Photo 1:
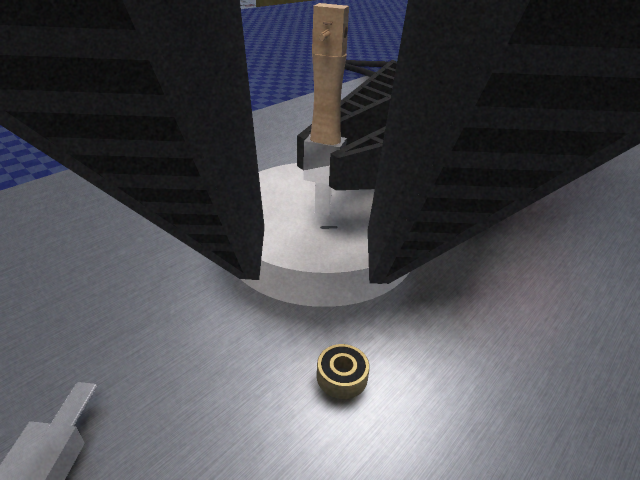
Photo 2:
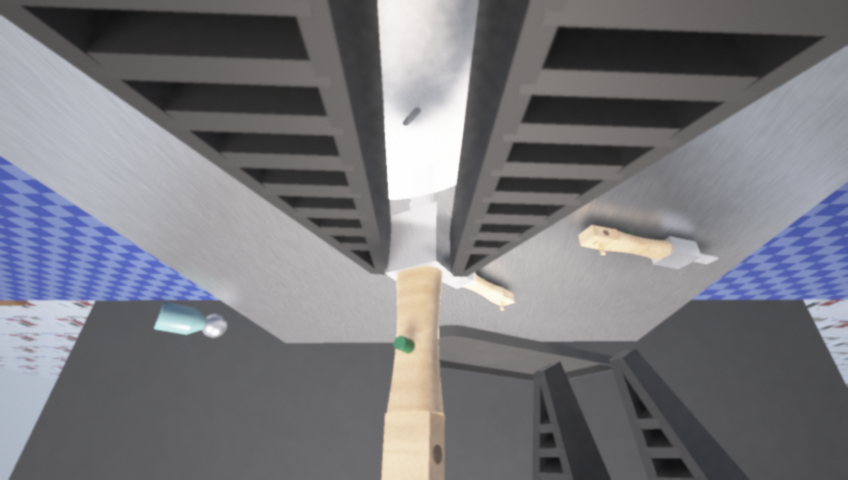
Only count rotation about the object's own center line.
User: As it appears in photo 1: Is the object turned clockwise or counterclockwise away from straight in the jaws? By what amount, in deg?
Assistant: 32 deg counterclockwise
